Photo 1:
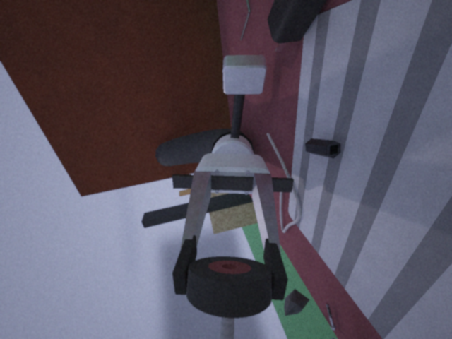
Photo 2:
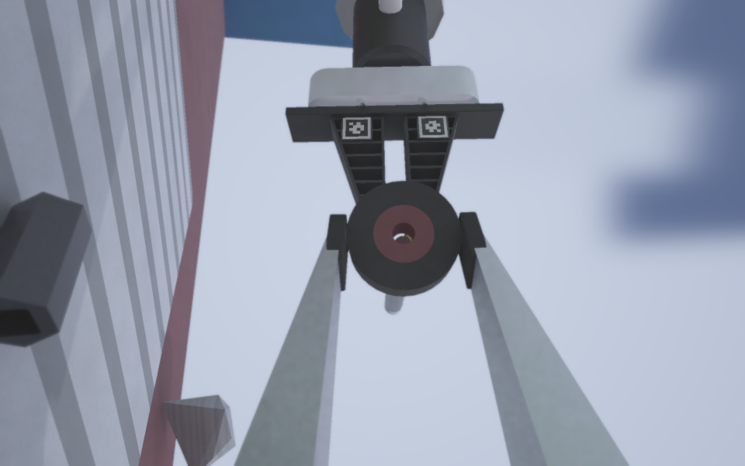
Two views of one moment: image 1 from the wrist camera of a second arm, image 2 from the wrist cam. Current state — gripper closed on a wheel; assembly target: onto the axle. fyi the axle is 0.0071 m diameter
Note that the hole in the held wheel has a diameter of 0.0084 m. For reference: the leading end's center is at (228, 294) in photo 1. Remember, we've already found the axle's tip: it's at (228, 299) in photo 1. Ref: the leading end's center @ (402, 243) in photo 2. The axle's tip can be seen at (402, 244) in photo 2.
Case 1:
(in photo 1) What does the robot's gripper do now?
It's lined up and straight, so guide it straight on.
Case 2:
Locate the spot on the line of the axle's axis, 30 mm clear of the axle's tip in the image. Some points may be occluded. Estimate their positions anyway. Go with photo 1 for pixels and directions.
(230, 236)
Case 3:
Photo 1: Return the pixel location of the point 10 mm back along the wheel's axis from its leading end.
(229, 272)
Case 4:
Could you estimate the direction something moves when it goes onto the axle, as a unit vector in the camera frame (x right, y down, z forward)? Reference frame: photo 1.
[-0.04, 0.97, -0.23]
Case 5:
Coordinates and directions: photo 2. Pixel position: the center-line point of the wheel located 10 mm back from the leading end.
(403, 235)
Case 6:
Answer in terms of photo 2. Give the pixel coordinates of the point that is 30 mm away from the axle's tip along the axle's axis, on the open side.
(406, 217)
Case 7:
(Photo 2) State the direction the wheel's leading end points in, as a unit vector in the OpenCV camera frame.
[0.02, 0.32, 0.95]
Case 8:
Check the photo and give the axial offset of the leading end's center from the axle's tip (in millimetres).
2.0
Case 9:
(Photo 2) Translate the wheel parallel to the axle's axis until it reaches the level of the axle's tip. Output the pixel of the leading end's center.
(402, 245)
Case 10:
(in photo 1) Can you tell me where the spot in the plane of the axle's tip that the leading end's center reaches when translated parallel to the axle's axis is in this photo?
(228, 298)
